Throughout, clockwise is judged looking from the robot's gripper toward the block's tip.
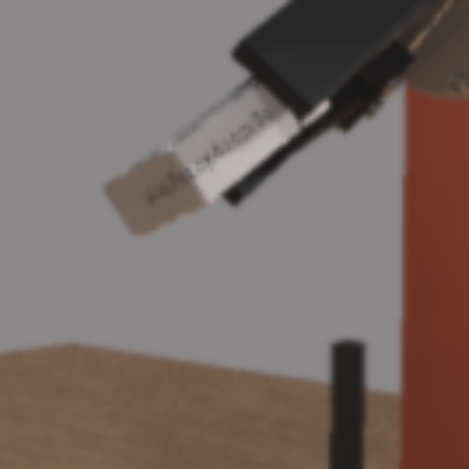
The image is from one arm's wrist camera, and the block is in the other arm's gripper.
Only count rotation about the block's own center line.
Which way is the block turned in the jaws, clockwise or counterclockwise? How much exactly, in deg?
18 deg counterclockwise
